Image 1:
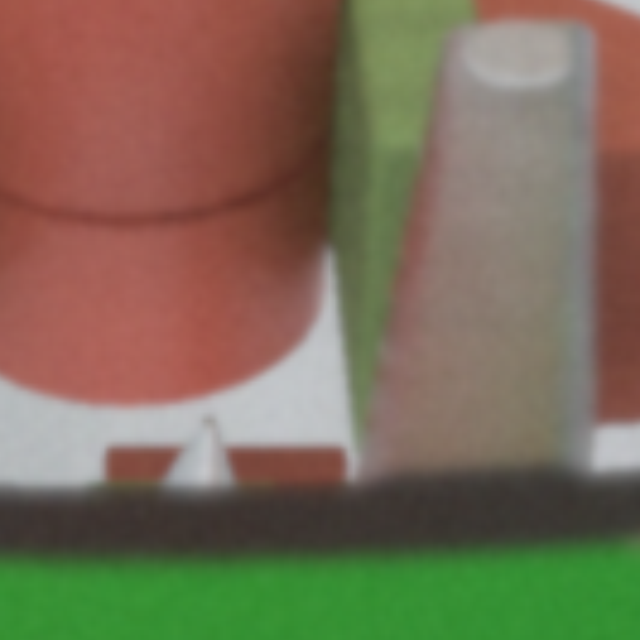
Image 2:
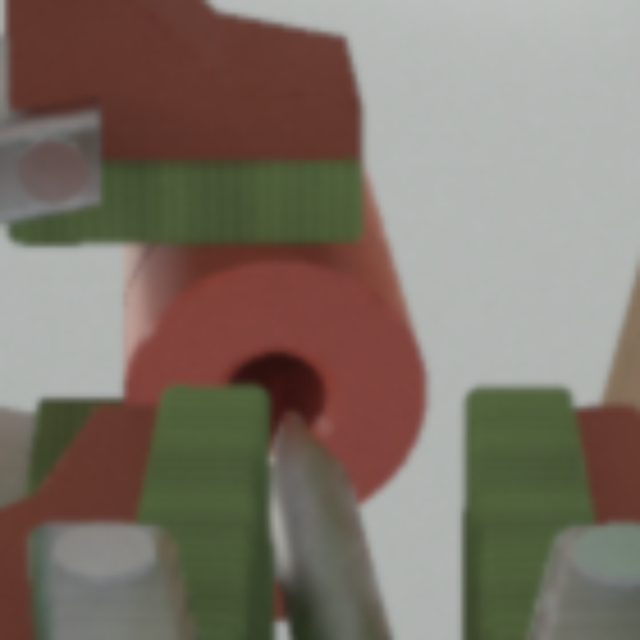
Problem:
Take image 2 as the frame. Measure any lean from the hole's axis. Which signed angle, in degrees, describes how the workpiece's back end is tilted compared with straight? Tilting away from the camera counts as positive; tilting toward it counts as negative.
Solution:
+5°

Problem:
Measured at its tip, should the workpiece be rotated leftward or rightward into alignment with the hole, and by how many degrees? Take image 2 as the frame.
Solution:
Rightward, 2°

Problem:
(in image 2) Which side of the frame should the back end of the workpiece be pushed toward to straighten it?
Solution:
Left

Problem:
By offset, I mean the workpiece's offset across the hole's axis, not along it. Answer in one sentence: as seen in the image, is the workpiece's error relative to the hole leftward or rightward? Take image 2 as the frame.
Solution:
Its error is rightward.

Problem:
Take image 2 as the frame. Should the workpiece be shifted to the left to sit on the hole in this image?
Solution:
Yes

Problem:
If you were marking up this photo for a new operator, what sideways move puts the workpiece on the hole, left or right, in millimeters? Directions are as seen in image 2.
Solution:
Left, 0.7 mm

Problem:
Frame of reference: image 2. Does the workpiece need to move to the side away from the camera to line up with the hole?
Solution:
Yes

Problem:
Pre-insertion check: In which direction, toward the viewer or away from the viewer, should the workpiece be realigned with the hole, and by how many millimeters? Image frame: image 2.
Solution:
Away from the viewer, 4.3 mm

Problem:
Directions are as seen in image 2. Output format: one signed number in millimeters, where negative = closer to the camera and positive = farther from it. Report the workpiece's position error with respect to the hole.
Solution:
-4.3
